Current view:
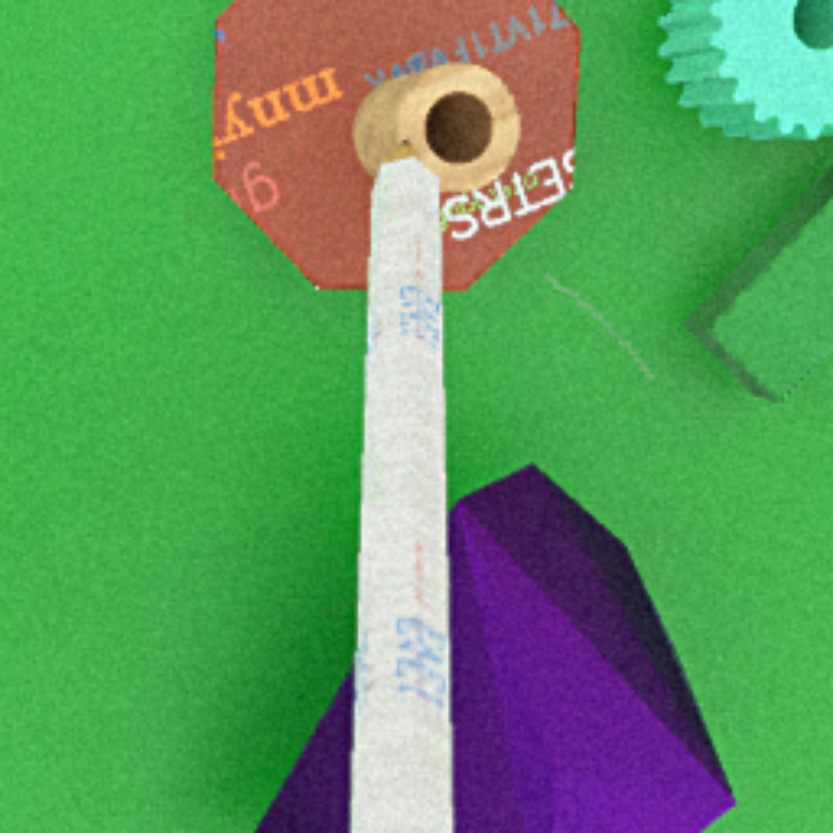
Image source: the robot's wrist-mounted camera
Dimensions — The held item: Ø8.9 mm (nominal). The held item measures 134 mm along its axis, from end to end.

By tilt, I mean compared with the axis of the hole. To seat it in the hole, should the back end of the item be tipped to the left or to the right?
right
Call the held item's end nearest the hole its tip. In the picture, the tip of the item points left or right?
right
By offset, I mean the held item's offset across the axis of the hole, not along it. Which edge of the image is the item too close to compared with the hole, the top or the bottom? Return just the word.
bottom
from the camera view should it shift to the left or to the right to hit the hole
to the right
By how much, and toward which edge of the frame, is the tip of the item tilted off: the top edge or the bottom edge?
30° toward the top edge
